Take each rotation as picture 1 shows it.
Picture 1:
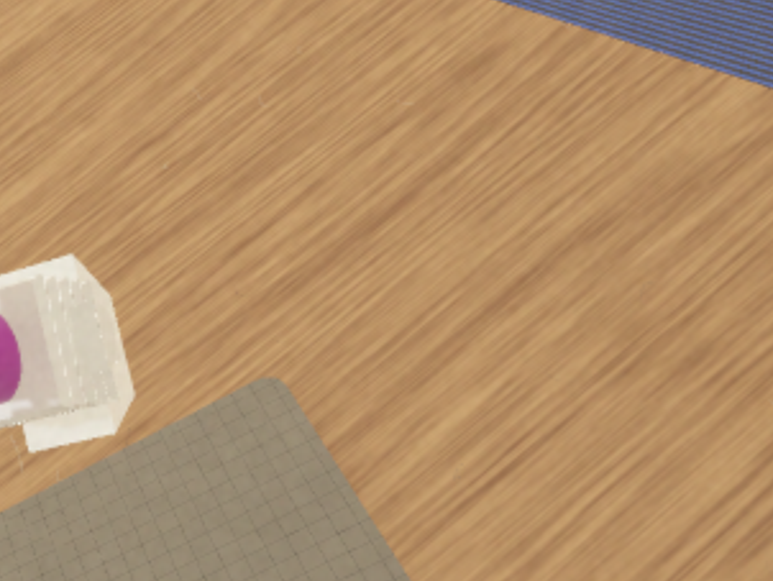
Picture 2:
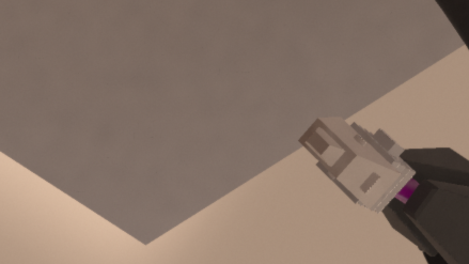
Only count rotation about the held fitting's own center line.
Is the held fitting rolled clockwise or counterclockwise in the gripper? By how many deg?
counterclockwise, 7.5 degrees
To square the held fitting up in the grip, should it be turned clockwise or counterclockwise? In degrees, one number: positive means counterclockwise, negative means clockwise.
-7.5
